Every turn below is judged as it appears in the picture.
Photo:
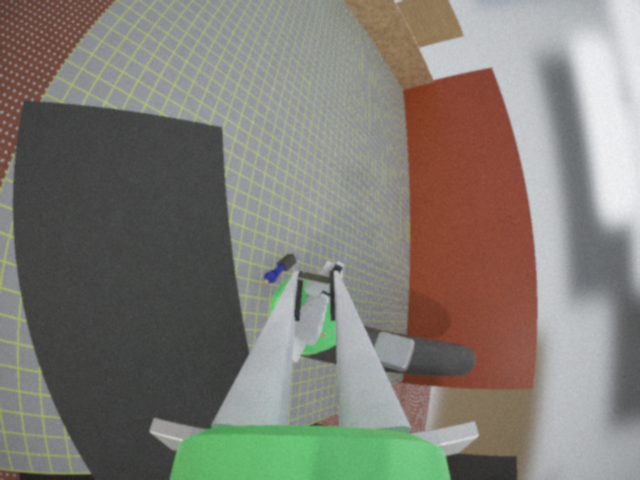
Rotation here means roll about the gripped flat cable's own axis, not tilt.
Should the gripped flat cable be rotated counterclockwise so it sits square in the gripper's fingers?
Yes

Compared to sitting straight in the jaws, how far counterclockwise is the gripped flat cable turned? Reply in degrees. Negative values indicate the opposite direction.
-12.4
